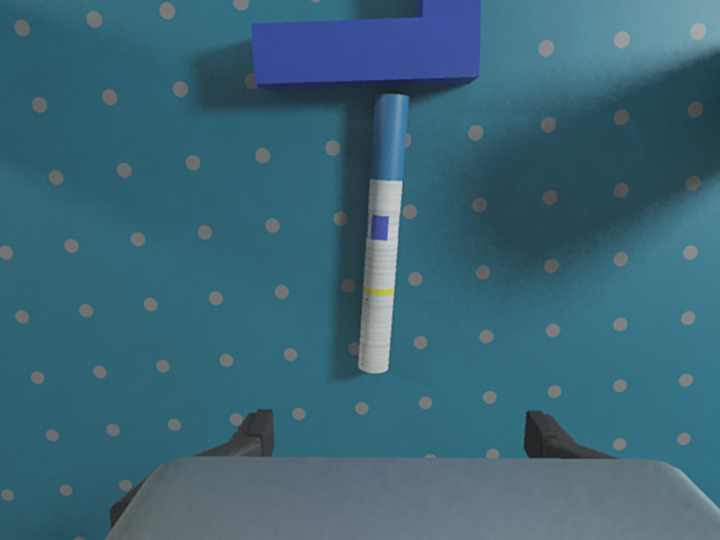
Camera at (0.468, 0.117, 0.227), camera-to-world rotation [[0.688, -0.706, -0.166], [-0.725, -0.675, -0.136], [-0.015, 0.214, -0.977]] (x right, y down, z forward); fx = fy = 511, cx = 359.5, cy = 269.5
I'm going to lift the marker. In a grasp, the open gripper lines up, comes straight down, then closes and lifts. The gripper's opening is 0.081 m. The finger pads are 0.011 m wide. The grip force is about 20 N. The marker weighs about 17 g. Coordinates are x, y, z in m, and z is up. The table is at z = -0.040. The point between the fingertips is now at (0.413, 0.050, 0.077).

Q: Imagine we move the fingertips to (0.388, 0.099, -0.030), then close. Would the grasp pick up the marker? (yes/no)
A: no

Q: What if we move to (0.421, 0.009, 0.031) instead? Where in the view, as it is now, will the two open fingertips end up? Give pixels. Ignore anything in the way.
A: (380, 421) and (574, 422)
